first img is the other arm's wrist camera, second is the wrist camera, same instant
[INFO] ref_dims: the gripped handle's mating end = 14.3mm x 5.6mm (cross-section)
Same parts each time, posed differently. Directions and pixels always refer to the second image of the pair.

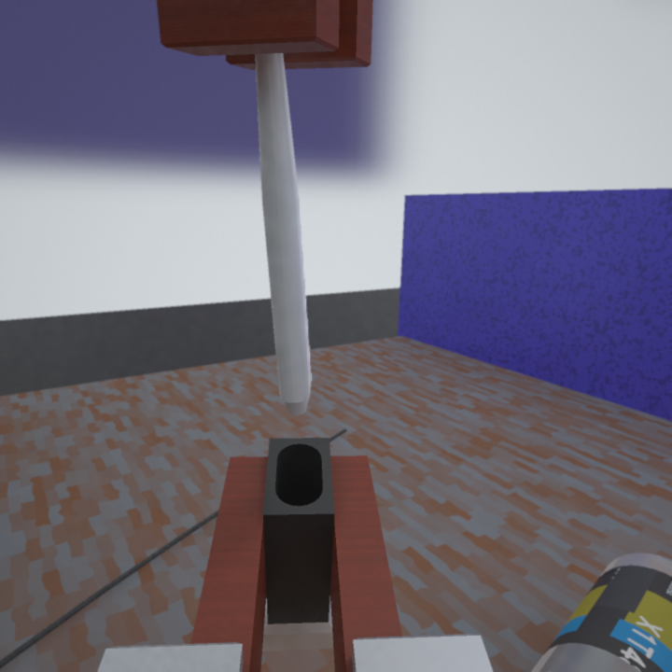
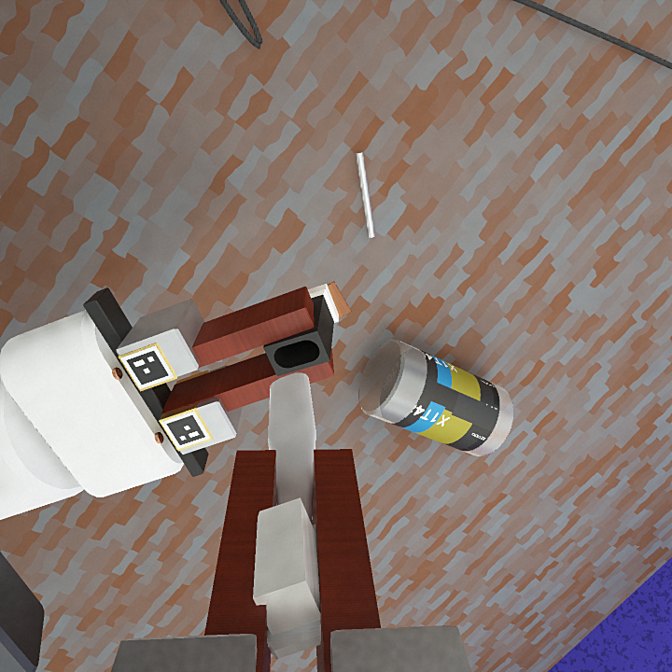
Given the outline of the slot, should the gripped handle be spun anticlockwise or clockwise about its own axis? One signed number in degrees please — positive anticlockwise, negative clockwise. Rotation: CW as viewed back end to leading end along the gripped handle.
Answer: 2
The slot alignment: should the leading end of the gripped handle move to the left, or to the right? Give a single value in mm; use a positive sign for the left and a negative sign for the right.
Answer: -0.6
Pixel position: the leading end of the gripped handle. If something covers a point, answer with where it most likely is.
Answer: [289, 379]
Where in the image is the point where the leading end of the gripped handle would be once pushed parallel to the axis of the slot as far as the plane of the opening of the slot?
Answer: [295, 353]
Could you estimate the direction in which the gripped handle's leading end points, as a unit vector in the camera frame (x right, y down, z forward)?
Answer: [-0.11, -0.34, 0.93]

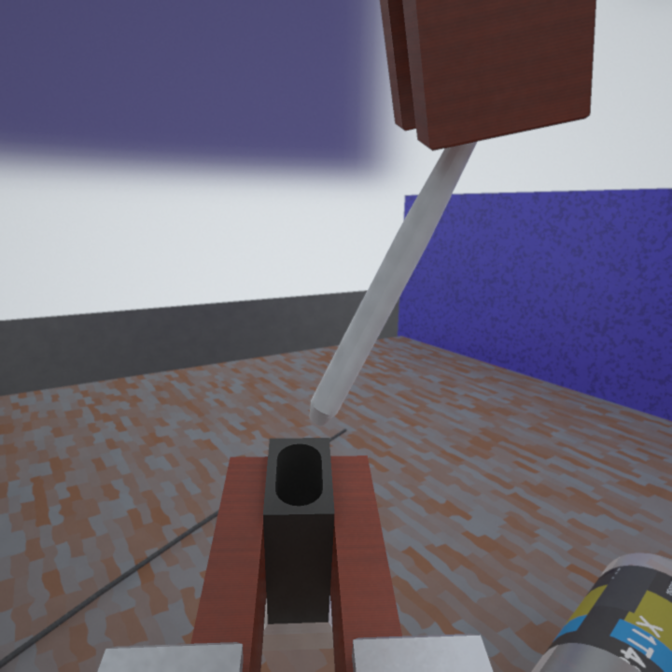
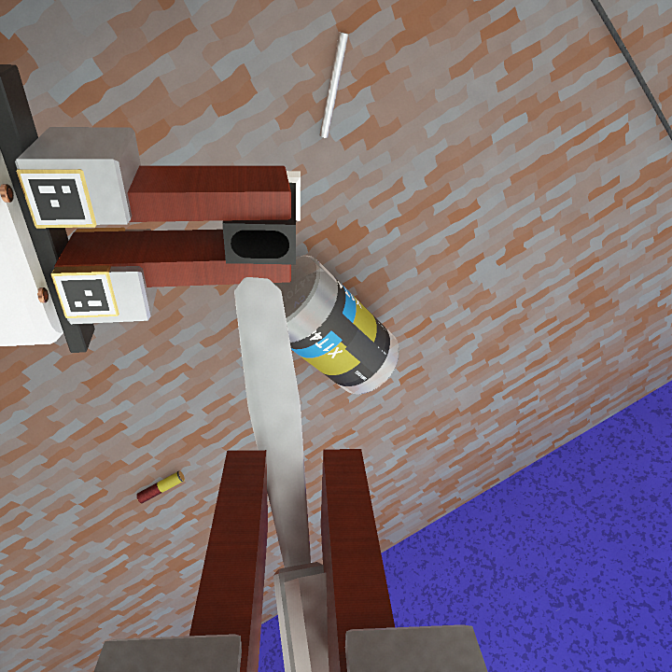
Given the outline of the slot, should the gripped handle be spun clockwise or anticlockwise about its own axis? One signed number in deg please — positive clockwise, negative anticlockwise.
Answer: -18
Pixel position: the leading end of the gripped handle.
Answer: [256, 281]
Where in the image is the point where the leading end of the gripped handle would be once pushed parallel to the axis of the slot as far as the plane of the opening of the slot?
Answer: [259, 255]
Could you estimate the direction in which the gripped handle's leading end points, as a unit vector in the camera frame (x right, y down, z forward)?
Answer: [-0.19, -0.87, 0.45]
